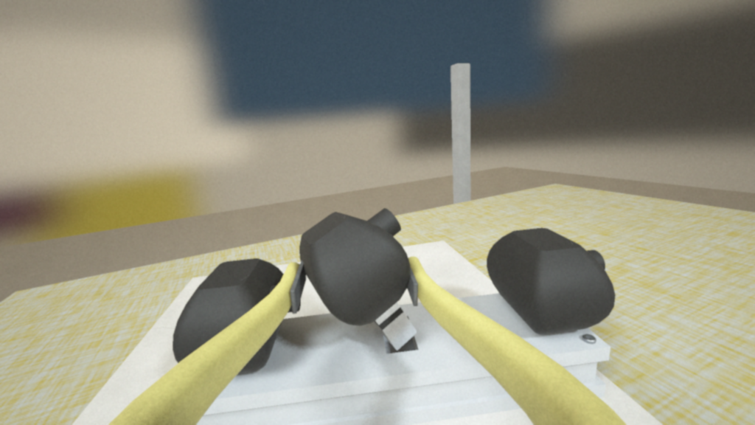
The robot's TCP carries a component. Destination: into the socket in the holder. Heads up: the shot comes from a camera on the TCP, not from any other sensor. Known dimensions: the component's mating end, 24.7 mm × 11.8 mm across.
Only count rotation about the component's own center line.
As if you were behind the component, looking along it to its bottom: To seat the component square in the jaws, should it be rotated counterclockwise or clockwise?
Clockwise

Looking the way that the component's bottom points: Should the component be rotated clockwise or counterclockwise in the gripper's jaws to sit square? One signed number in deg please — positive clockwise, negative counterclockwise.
19
